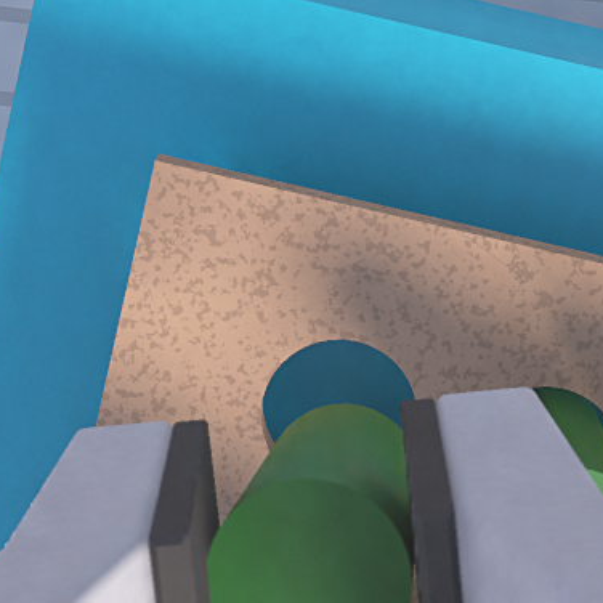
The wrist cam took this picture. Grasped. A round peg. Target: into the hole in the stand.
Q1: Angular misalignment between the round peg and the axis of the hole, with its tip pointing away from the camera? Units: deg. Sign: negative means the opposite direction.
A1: 9
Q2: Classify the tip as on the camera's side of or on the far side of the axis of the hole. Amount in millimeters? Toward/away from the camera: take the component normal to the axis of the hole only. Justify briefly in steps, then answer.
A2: Tip at (343, 481), hole at (338, 415)
Gap along the axis ≈ 25.0 mm
Pushed straight in, it lands at (342, 398)
Its miss has a component of 16.7 px towards the camera
Scale that way ≈ 10.15 px/mm
Offset = 16.7 / 10.15 = 1.6 mm
Final answer: 1.6 mm to the camera's side
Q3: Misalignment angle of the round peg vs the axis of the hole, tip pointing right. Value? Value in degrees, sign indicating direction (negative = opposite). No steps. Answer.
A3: 3
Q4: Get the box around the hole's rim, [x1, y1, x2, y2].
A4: [261, 339, 416, 490]
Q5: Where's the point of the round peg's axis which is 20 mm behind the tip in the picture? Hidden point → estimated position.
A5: (328, 525)
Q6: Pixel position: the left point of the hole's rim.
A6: (260, 416)
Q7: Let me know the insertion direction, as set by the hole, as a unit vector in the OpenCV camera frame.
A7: [0.01, -0.14, 0.99]
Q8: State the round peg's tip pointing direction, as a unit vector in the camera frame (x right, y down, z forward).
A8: [0.07, 0.02, 1.00]
